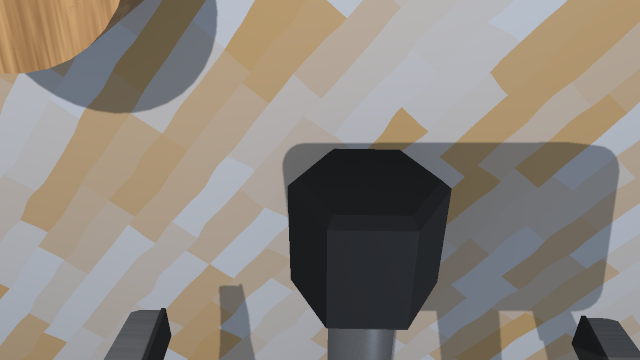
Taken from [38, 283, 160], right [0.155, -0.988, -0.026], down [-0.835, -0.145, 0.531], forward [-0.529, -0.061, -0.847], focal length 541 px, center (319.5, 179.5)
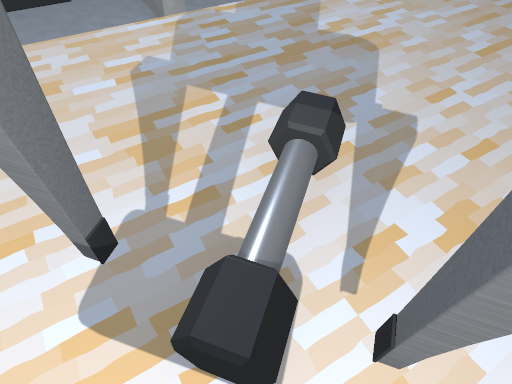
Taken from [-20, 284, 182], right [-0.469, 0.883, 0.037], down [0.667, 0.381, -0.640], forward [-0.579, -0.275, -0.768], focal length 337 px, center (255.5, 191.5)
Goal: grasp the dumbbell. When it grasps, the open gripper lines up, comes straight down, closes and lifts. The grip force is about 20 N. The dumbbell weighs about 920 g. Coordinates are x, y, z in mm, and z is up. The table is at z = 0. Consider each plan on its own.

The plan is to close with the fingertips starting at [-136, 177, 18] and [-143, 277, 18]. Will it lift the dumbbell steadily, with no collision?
Yes

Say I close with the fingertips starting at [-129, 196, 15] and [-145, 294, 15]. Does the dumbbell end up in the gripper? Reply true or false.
true
